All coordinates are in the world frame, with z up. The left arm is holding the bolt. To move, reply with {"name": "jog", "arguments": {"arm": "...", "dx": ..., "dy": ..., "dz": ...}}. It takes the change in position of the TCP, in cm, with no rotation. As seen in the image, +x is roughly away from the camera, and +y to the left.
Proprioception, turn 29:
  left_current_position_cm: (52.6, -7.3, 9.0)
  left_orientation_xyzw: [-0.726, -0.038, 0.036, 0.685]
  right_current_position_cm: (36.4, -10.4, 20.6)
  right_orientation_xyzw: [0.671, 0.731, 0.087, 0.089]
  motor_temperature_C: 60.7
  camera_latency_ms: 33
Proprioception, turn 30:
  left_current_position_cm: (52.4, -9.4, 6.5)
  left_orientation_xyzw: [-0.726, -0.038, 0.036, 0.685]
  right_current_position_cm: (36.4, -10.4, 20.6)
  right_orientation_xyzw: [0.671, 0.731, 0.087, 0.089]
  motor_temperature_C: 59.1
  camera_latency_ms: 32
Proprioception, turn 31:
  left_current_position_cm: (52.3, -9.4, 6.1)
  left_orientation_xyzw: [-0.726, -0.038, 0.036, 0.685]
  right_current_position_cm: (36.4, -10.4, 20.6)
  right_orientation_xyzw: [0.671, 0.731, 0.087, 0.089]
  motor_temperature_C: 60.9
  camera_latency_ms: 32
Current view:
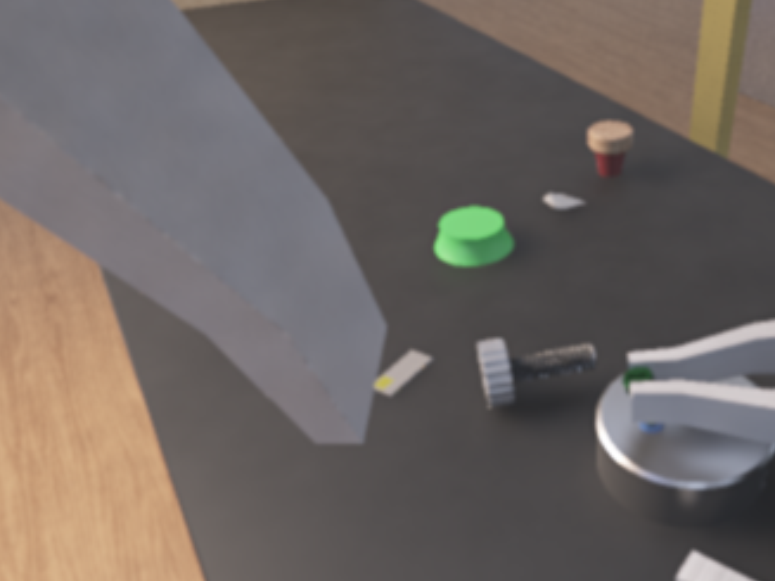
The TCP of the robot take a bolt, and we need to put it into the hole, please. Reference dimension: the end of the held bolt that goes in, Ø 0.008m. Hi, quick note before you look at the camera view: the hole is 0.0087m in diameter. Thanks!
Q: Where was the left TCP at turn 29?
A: (52.6, -7.3, 9.0)

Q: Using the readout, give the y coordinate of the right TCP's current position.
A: -10.4

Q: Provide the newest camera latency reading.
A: 32 ms

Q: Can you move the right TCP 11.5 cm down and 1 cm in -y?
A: {"name": "jog", "arguments": {"arm": "right", "dx": 0.0, "dy": -1.0, "dz": -11.5}}
